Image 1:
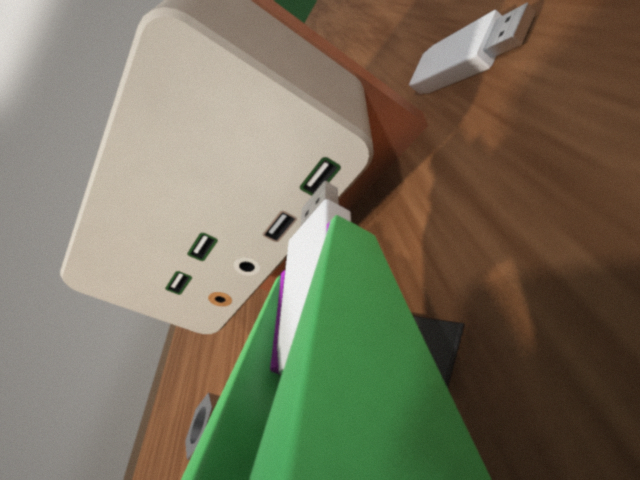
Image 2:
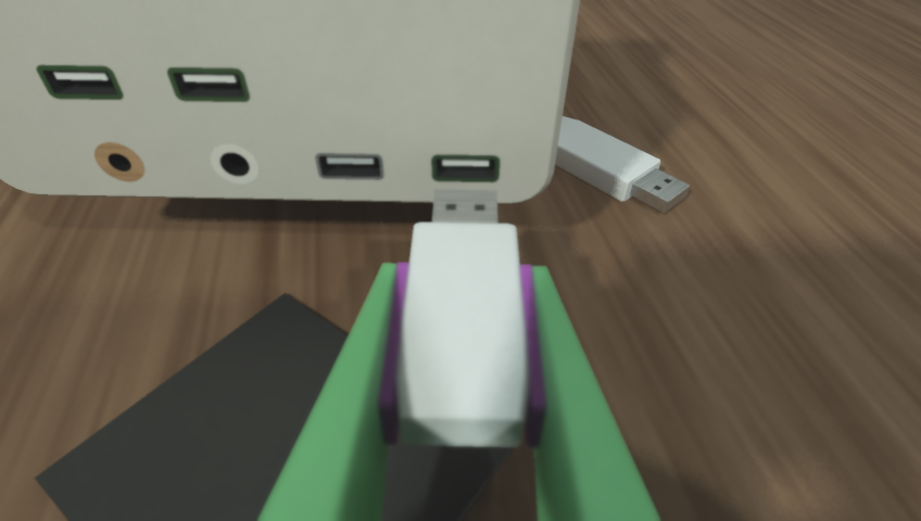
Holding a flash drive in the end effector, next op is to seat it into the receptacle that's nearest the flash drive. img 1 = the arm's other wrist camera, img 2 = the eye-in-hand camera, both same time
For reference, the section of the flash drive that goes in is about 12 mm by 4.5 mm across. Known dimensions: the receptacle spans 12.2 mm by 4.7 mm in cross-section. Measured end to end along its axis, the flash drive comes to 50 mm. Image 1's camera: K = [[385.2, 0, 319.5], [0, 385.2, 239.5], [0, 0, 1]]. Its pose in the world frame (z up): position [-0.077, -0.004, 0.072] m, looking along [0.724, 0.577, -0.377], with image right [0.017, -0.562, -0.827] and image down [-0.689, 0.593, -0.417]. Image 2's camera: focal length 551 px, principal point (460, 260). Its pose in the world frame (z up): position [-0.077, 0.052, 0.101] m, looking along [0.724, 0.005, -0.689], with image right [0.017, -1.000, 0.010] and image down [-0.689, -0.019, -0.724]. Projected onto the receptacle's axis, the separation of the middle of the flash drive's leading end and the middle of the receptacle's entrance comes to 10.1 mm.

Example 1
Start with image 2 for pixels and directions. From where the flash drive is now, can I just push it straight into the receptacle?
Yes. It's lined up and straight, so guide it straight in.
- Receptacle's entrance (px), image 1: (319, 177)
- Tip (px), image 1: (319, 198)
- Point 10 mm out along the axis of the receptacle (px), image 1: (319, 198)
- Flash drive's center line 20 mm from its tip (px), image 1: (318, 248)
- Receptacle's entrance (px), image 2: (465, 168)
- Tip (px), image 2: (465, 198)
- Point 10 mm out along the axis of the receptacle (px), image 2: (465, 197)
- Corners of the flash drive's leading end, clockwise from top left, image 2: (434, 188), (496, 189), (495, 208), (435, 206)
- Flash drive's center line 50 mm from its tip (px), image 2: (461, 431)
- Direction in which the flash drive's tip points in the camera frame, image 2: [0.02, -0.69, 0.72]
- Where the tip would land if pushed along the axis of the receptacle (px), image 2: (465, 168)
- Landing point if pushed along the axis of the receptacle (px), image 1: (320, 177)
